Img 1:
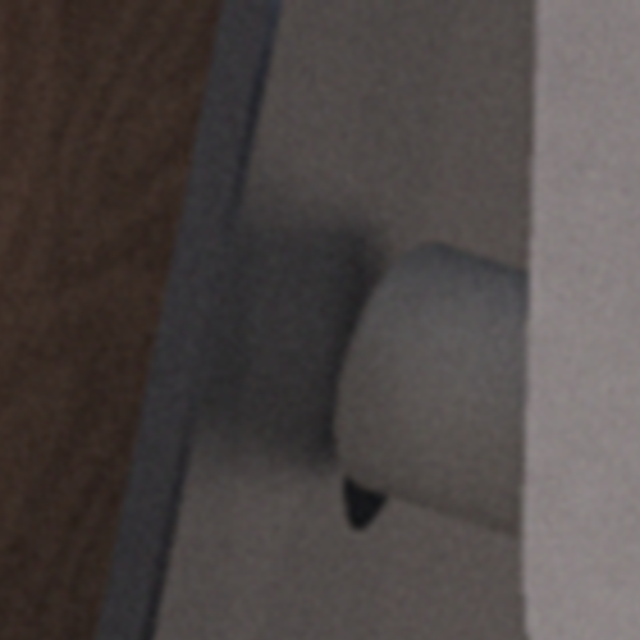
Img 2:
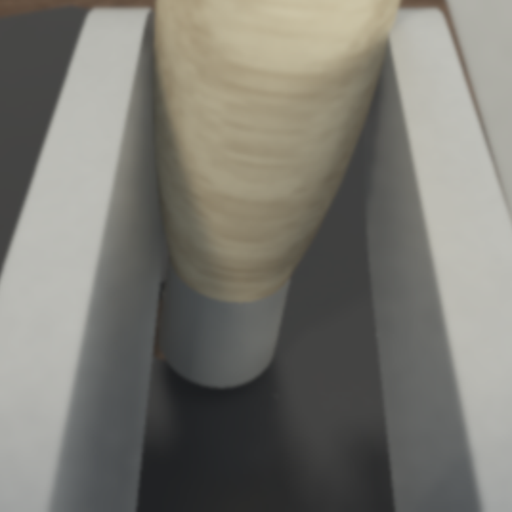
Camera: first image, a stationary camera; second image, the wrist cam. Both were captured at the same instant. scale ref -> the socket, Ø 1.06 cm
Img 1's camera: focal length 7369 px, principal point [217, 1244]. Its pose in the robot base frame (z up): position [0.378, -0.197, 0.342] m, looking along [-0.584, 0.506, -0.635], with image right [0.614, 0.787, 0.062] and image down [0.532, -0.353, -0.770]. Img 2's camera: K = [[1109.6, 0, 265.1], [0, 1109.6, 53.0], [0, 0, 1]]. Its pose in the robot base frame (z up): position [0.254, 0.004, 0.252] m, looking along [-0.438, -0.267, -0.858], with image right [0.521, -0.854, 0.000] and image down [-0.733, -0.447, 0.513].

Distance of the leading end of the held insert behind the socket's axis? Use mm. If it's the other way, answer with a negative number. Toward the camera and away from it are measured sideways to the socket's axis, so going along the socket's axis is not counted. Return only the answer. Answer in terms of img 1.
-5
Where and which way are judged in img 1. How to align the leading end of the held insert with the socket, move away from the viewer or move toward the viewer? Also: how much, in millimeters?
away, 5 mm
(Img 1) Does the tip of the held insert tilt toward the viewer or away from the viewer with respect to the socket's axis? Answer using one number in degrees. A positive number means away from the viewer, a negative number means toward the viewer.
8
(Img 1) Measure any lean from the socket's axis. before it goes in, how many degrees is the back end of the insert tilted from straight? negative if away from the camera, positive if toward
+8°
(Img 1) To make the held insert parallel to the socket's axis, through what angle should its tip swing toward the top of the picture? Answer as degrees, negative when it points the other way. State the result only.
-3
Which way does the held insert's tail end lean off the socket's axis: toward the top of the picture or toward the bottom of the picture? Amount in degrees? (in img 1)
down, 3°
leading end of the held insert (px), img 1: [392, 362]
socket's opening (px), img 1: [389, 403]
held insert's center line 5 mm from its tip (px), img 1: [502, 398]
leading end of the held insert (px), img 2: [215, 343]
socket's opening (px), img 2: [185, 317]
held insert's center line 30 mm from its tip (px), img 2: [266, 56]
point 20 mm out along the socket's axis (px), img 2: [178, 136]
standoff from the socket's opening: 1 mm
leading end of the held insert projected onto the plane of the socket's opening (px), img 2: [216, 350]
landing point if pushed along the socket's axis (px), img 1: [372, 357]
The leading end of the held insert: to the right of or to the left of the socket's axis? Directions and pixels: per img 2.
right
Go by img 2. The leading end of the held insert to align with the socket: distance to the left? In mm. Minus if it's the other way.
3
